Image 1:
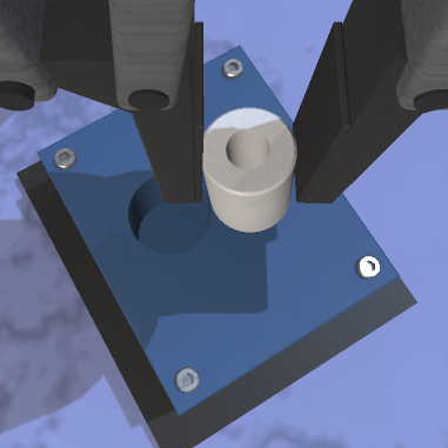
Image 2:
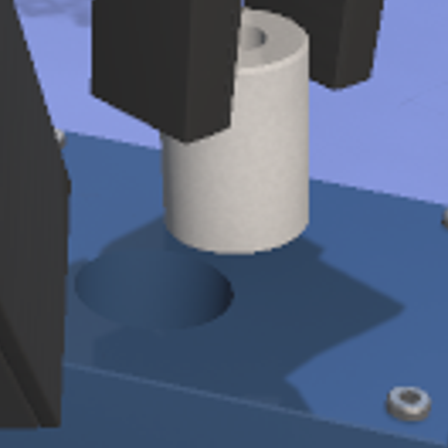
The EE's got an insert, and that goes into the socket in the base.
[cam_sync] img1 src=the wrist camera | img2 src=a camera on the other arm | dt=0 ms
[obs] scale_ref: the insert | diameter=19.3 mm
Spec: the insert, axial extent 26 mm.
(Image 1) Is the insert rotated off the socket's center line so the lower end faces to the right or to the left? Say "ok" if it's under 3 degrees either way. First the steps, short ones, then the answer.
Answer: Lower end at (250, 193)
20 mm back along its center line: (248, 160)
If it were straight, that would be at (258, 165)
The difference has a component of 10.4 px to the left
At about 4.86 px/mm, that's 10.4 / 4.86 = 2.1 mm
Its top leans asin(2.1 / 20) = 6° that way, so its lower end points to the right
So: right
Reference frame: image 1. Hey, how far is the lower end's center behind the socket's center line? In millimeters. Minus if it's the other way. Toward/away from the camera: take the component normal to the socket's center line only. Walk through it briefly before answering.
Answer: Image 1: lower end at (250, 193), socket at (169, 213)
Image 2: lower end at (236, 216), socket at (154, 288)
Let g be the gap along the axis, d the offset away from image 1's camera, and s the offset to the right in image 1
s ≈ 18.8 mm
In image 1 it looks 1.1 mm out along the axis: 0.25 g + 0.93 d - 0.26 s = 1.1
In image 2 it looks 10.5 mm out along the axis: 0.86 g + 0.38 d + 0.33 s = 10.5
Solving: g = 2.4 mm, d = 5.8 mm
So: 5.8
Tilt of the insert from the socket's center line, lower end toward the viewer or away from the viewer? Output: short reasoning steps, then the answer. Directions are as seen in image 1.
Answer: Lower end at (250, 193)
20 mm back along its center line: (248, 160)
If it were straight, that would be at (258, 165)
The difference has a component of 4.9 px away from the viewer
At about 4.57 px/mm, that's 4.9 / 4.57 = 1.1 mm
Its top leans asin(1.1 / 20) = 3° that way, so its lower end points toward the viewer
So: toward
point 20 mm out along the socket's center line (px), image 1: (165, 189)
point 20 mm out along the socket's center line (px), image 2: (165, 144)
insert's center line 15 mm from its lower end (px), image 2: (234, 114)
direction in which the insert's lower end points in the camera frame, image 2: [0.00, 0.83, 0.56]
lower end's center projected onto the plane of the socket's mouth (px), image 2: (235, 231)
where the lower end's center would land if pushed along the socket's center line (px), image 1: (249, 195)
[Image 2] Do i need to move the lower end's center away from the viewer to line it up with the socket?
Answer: no
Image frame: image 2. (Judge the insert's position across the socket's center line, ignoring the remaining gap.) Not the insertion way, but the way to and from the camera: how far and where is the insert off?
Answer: 17.2 mm too far from the camera
